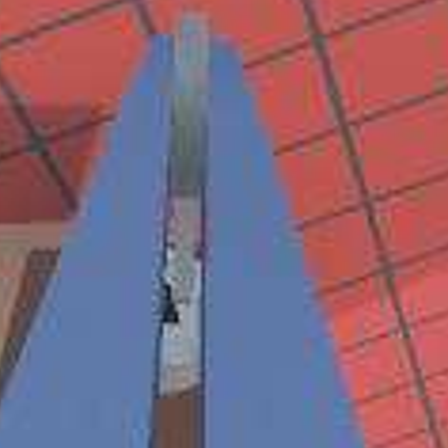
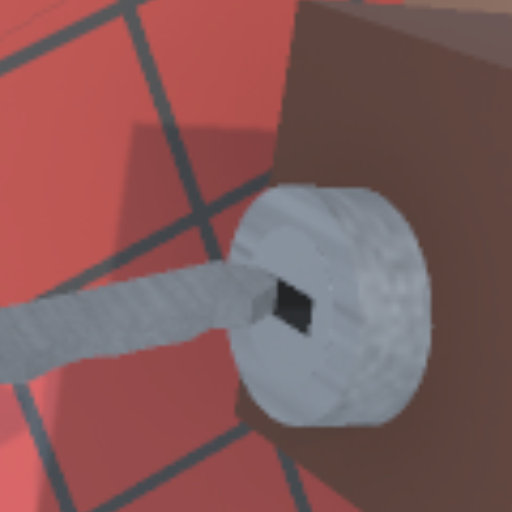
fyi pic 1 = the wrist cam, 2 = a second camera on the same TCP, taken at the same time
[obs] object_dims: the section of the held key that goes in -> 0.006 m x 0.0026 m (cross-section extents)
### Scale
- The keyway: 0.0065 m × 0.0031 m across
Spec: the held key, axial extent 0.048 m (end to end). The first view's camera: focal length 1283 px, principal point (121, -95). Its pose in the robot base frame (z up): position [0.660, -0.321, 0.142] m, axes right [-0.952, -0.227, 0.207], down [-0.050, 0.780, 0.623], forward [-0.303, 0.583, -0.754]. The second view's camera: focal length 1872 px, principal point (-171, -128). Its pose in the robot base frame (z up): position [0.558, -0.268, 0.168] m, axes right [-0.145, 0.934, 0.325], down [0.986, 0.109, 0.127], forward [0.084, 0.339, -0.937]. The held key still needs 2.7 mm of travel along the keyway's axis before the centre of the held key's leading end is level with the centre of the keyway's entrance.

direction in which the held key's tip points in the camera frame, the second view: [0.94, -0.13, 0.30]
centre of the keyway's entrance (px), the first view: (164, 303)
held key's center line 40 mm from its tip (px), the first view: (189, 93)
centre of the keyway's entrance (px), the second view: (288, 303)
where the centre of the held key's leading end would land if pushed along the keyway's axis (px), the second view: (300, 289)
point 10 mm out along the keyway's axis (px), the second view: (177, 302)
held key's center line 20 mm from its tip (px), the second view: (36, 341)
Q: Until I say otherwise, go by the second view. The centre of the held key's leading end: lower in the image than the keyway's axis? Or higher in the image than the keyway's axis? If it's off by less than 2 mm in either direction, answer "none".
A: none
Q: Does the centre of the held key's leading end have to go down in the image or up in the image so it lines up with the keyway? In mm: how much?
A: down, 1 mm
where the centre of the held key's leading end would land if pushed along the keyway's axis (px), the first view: (177, 310)
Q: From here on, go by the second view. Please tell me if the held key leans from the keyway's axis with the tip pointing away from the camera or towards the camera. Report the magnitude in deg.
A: towards, 5°
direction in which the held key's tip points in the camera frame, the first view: [0.01, 0.77, 0.63]
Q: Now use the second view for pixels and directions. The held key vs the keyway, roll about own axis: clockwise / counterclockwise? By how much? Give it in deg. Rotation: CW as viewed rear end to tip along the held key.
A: clockwise, 16°
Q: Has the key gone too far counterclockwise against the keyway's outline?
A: No
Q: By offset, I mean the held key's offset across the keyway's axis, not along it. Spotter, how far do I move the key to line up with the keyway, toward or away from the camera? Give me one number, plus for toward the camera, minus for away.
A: -2 mm
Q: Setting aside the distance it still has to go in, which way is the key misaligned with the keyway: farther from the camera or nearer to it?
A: Nearer
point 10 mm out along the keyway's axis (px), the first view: (181, 257)
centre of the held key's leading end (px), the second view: (270, 289)
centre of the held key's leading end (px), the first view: (182, 298)
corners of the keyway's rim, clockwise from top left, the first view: (148, 283), (169, 282), (180, 323), (158, 325)
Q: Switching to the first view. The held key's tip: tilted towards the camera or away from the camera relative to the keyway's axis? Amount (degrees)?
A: away, 6°
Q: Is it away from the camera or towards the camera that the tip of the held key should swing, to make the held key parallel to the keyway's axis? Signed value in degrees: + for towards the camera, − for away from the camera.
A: +6
